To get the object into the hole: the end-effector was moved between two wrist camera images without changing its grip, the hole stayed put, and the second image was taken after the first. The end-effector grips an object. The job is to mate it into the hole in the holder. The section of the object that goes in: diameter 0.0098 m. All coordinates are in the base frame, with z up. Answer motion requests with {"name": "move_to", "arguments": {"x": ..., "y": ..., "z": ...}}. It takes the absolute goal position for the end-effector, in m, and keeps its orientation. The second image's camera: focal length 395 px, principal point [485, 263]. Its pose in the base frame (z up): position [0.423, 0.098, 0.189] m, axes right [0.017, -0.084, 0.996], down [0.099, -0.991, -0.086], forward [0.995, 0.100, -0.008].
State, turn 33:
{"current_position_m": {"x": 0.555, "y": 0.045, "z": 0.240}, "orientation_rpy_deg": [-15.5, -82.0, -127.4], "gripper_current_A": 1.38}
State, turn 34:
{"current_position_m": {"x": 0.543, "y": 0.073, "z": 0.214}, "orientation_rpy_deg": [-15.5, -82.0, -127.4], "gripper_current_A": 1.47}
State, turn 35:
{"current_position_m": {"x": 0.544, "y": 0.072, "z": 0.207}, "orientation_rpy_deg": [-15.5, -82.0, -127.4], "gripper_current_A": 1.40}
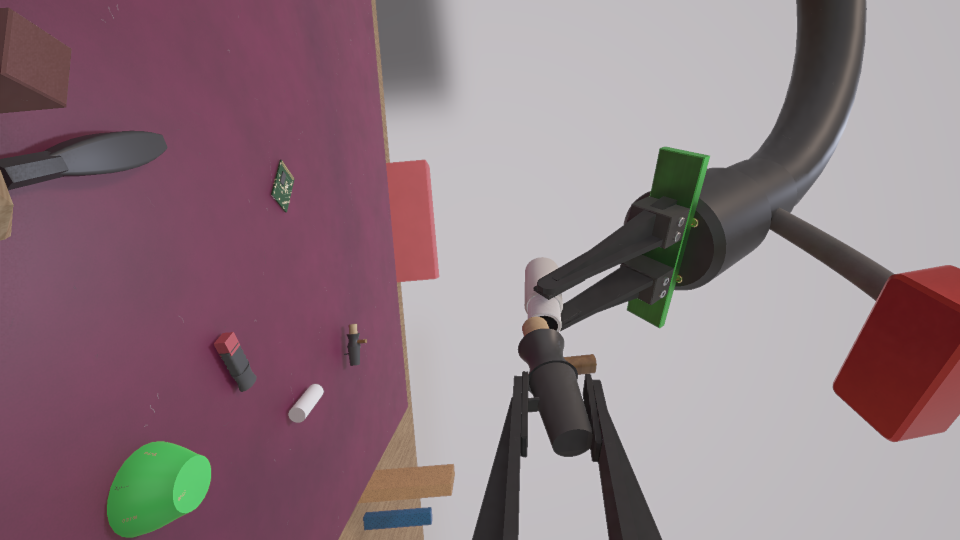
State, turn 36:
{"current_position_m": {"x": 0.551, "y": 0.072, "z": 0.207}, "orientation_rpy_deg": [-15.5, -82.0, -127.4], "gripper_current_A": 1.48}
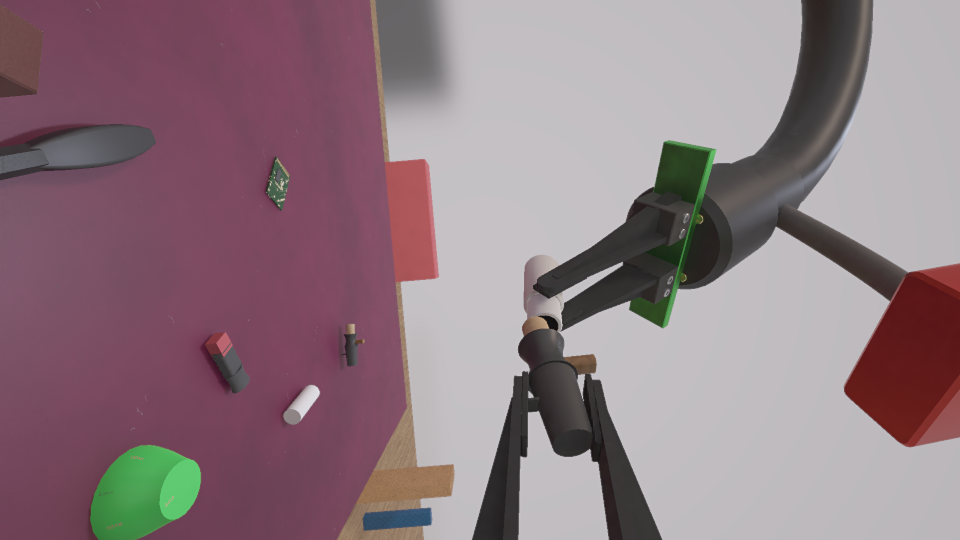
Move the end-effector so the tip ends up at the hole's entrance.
{"name": "move_to", "arguments": {"x": 0.554, "y": 0.072, "z": 0.211}}
